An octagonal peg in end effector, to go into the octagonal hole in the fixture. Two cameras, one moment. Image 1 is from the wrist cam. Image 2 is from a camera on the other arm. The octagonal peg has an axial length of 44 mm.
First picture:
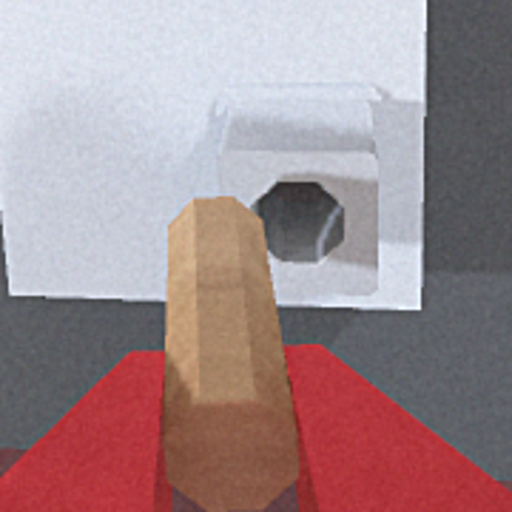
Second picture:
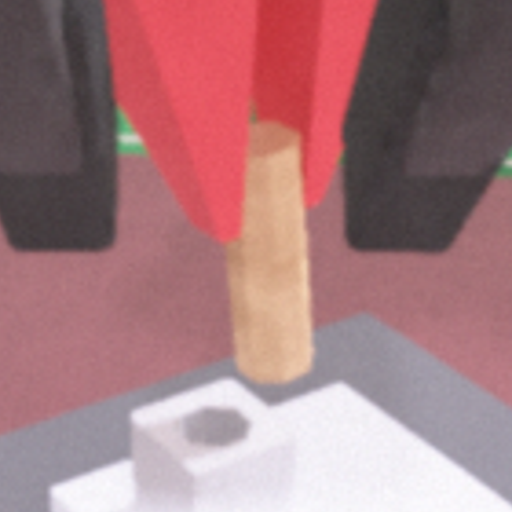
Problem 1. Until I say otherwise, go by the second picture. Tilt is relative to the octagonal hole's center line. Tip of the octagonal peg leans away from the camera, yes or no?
Yes
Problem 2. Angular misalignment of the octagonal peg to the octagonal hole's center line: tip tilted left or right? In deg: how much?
Right, 6°
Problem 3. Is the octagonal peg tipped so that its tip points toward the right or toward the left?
Its tip points toward the right.
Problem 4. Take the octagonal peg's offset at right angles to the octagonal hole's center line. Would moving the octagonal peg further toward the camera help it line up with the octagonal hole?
Yes
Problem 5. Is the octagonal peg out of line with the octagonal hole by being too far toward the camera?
No
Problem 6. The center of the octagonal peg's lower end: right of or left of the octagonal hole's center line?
Right
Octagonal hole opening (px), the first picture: (298, 224)
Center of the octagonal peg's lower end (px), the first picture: (216, 239)
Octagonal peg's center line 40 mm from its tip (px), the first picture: (229, 430)
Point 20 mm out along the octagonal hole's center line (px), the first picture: (296, 295)
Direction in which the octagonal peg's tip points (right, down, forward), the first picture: [0.06, -0.28, 0.96]
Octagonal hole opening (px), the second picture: (213, 424)
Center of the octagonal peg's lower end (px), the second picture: (275, 361)
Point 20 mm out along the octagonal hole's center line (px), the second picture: (215, 328)
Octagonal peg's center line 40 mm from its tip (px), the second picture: (258, 161)
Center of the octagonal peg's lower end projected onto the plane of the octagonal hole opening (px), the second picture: (272, 414)
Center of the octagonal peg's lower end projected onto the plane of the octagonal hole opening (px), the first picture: (223, 202)
